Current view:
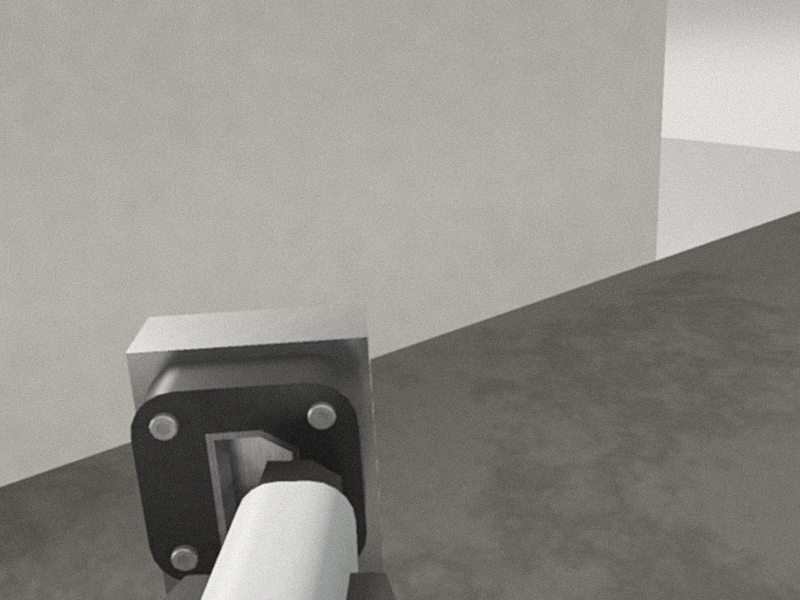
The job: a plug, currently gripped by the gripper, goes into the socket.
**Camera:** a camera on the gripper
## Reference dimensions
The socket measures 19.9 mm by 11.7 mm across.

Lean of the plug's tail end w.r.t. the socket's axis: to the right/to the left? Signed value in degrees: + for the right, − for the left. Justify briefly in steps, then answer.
Tip at (307, 517)
10 mm back along its center line: (299, 552)
If it were straight, that would be at (304, 556)
The difference has a component of 5.7 px to the left
At about 7.11 px/mm, that's 5.7 / 7.11 = 0.8 mm
Its tail end leans asin(0.8 / 10) = 5° that way, so its tip points to the right
So: -5

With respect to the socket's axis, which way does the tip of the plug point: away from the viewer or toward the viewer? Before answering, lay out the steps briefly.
If it were straight, the plug would be seen about 33° from end-on
It's seen about 30° from end-on
Its tail end leans 33 - 30 = 3° toward the viewer, so its tip points away from the viewer
So: Away

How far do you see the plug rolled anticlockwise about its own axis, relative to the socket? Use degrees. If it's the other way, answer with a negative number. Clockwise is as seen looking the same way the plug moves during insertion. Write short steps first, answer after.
Across its tip, its midline runs from (271, 517) to (344, 516)
Matched to the socket, that would run from (272, 518) to (344, 515)
So it's rolled about 1° clockwise
So: -1
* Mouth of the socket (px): (258, 493)
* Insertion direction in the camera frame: [-0.05, -0.33, 0.94]
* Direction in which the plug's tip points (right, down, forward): [0.02, -0.26, 0.97]
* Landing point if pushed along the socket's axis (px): (309, 496)
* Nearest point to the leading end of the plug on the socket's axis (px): (254, 514)
